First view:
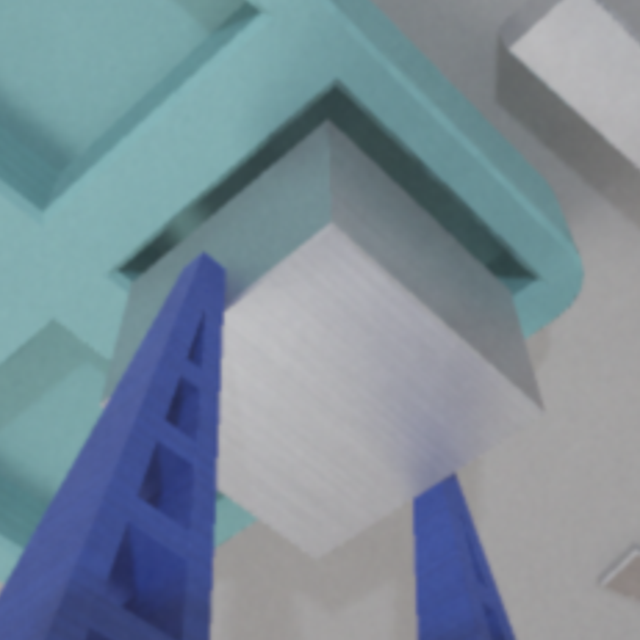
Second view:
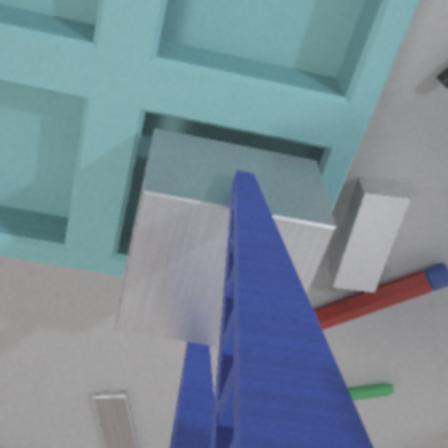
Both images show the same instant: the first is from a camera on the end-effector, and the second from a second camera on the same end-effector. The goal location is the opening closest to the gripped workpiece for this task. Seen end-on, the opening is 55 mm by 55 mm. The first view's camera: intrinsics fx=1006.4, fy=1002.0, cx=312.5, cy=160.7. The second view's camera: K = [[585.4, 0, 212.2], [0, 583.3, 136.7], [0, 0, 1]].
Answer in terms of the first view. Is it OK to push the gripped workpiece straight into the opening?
Yes. It's lined up and straight, so guide it straight in.
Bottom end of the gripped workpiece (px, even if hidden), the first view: (321,286)
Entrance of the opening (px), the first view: (327,279)
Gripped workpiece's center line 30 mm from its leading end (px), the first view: (323,402)
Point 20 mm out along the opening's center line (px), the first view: (329,350)
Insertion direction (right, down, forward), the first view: [0.00, -0.49, 0.87]
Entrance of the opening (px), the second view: (215,206)
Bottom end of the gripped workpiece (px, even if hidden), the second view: (217,209)
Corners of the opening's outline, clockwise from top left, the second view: (144,113), (326,150), (275,284), (116,256)
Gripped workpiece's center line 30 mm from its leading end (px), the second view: (218,277)
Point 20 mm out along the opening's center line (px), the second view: (216,248)
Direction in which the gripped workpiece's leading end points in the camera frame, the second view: [0.00, -0.49, 0.87]
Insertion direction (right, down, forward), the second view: [0.00, -0.49, 0.87]
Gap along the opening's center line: 3.9 mm
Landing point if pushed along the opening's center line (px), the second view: (217,201)
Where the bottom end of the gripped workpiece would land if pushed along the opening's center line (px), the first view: (321,273)
